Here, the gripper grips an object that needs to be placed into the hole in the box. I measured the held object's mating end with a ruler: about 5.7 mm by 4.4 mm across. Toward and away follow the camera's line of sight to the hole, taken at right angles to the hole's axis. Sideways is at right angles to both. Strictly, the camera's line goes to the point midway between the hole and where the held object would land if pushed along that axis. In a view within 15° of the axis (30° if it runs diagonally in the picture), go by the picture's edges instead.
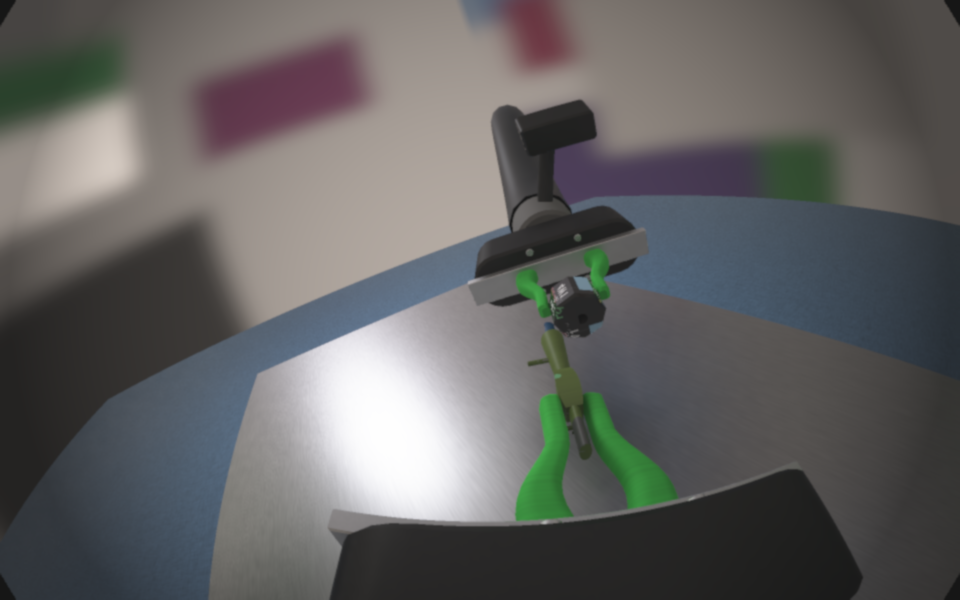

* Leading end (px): [547, 326]
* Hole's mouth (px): [582, 318]
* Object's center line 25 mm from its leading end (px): [558, 359]
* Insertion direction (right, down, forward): [0.04, -0.48, 0.88]
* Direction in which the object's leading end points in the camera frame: [0.00, -0.45, 0.89]
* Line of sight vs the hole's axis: 35°
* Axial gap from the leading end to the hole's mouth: 18.4 mm
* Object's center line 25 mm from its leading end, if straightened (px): [555, 361]
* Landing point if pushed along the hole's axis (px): [543, 306]
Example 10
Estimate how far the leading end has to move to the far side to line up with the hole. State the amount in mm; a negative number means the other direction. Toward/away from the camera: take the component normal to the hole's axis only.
14.3
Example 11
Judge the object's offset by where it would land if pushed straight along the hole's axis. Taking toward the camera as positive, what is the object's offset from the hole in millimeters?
14.3 mm
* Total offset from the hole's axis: 22.3 mm
